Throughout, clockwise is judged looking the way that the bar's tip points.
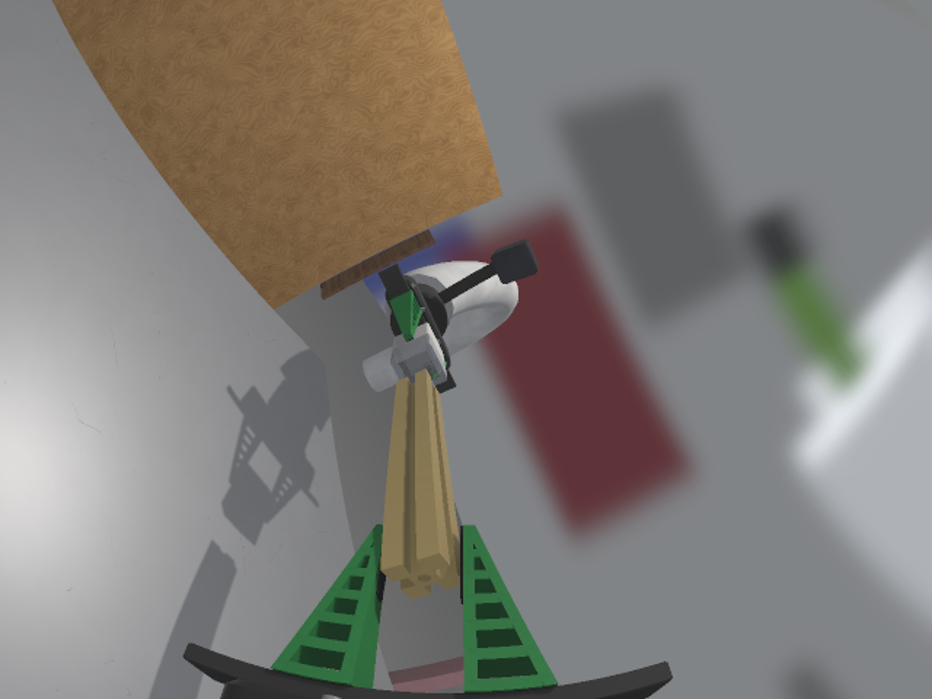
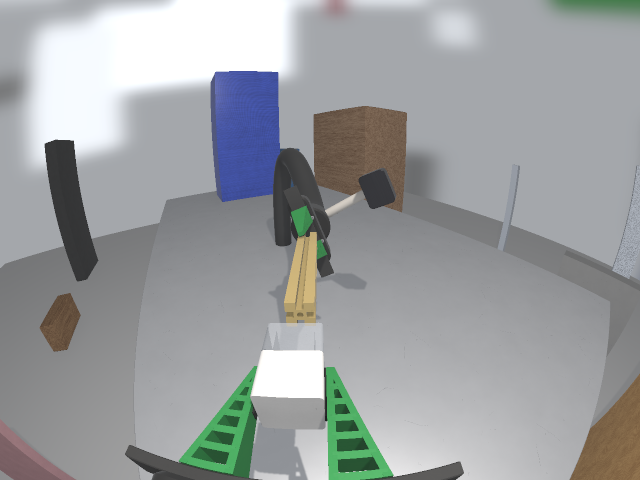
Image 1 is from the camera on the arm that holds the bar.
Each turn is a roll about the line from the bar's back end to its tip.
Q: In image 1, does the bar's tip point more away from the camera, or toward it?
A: away
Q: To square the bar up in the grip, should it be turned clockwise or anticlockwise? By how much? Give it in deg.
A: clockwise, 21 degrees
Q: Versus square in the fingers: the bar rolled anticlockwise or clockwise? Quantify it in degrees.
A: anticlockwise, 21 degrees
